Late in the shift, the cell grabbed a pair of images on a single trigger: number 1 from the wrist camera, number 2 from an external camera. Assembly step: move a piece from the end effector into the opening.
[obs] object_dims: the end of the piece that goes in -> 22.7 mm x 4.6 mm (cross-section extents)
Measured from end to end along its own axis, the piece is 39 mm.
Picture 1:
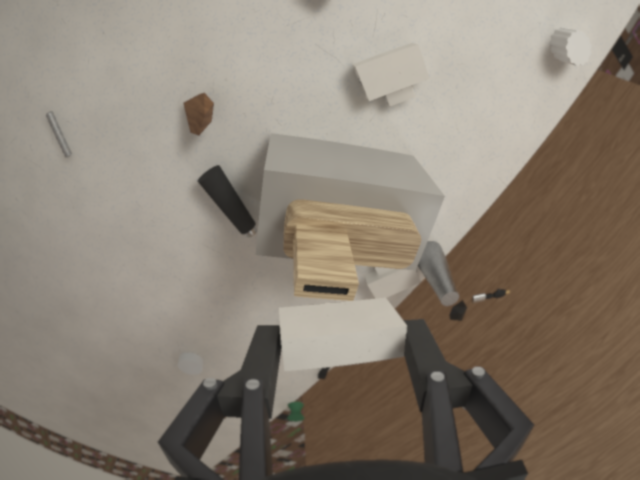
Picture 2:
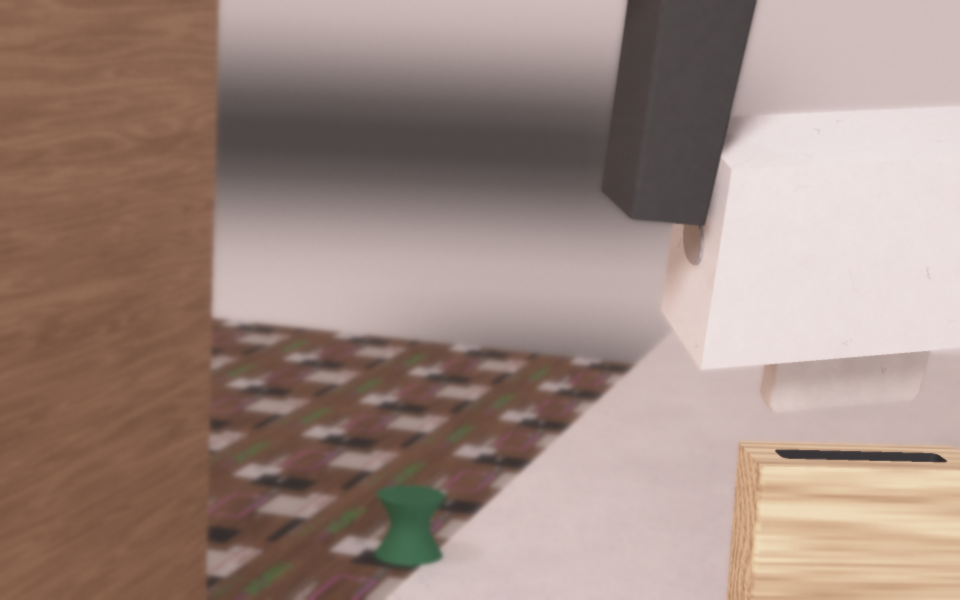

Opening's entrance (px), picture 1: [326, 289]
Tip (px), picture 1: [329, 306]
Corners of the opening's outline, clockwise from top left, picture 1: [304, 284], [349, 288], [347, 295], [302, 291]
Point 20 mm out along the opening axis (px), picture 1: [329, 319]
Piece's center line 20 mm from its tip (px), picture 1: [337, 326]
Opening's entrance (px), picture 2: [860, 455]
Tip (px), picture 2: [839, 397]
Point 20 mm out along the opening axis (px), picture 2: [874, 309]
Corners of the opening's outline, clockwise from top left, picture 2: [773, 449], [936, 453], [949, 462], [782, 458]
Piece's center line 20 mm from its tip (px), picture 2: [865, 269]
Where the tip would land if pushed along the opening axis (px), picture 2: [834, 445]
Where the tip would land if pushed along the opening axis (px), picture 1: [328, 297]
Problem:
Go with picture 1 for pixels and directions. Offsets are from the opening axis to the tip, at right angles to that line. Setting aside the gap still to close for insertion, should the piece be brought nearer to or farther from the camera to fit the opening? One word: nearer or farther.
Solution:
nearer
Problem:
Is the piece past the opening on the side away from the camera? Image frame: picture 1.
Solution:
Yes
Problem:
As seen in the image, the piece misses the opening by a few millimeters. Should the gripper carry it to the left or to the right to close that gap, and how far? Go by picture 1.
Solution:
To the left, 0.6 mm
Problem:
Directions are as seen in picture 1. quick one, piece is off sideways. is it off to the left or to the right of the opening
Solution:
to the right
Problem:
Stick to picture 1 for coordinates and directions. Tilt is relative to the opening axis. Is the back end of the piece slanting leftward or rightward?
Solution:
It slants rightward.
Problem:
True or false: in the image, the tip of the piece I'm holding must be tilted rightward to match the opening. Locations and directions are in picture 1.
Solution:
True
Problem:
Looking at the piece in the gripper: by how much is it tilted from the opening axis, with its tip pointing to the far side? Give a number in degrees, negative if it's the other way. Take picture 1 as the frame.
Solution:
+19
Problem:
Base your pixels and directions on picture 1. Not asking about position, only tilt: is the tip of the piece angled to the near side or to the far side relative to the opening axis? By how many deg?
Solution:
19 degrees to the far side
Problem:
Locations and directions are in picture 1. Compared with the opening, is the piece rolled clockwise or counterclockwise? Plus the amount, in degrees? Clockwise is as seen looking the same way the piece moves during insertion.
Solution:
10 degrees counterclockwise
